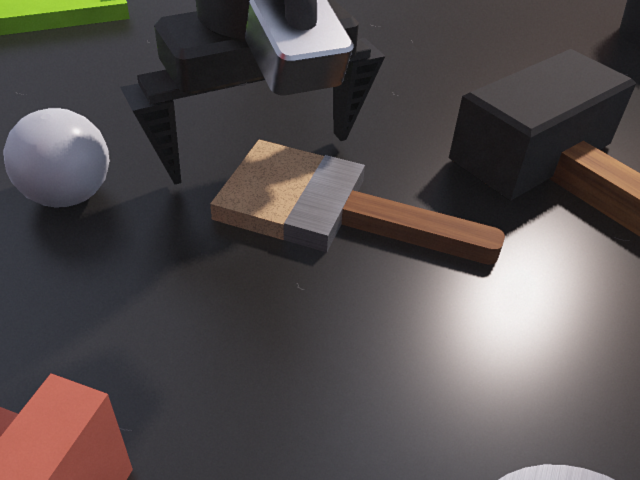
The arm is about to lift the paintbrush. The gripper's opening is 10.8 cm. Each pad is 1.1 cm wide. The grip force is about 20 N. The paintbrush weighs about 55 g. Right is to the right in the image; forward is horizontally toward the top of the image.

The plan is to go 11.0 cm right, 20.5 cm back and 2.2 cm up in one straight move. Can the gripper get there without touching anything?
Yes.
